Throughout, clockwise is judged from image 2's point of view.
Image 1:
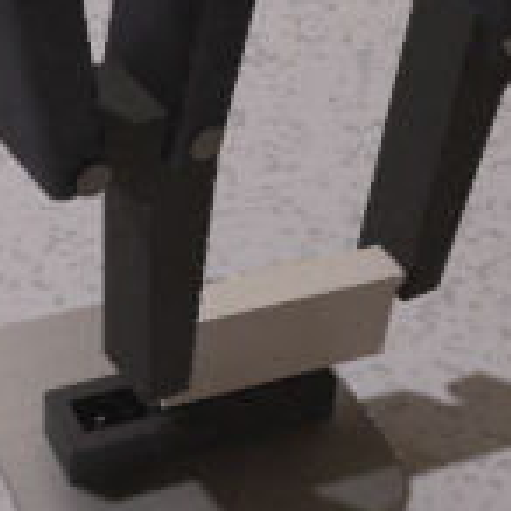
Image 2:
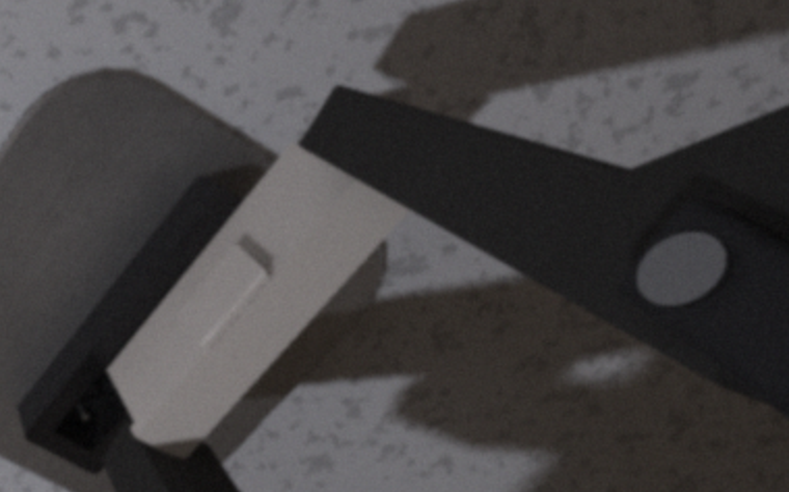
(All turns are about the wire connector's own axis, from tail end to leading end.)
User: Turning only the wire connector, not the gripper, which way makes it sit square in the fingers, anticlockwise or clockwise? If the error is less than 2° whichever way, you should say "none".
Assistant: Anticlockwise
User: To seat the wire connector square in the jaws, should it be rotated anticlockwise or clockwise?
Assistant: Anticlockwise
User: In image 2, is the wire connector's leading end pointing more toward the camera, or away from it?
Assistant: Away
